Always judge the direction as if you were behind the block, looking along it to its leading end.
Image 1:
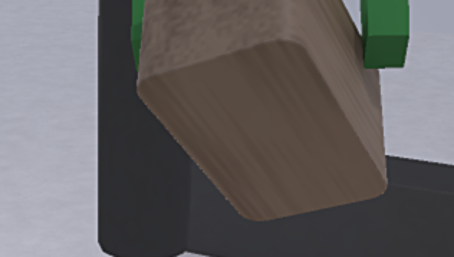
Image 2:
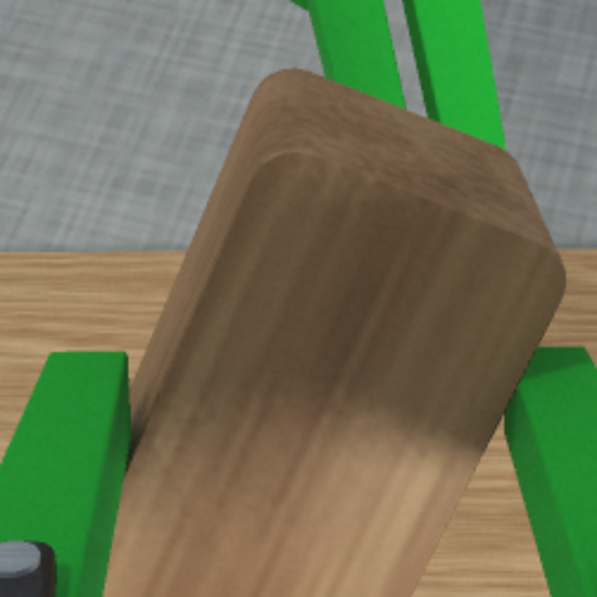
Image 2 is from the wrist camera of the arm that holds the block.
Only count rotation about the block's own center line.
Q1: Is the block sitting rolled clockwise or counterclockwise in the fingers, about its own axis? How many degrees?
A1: 23° clockwise
